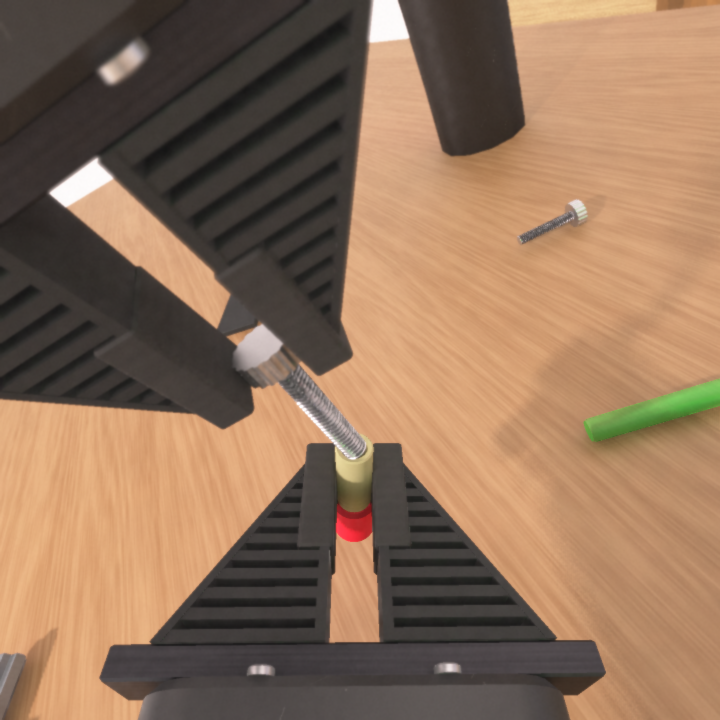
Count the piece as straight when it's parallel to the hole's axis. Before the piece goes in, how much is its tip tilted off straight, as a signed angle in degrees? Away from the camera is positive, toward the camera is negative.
-2°

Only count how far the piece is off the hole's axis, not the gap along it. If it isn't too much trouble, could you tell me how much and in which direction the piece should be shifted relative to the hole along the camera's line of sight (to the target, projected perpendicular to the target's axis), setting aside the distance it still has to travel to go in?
2.7 mm away from the camera

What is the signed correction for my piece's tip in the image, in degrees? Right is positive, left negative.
-29°

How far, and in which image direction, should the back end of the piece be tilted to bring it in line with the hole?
29° to the right
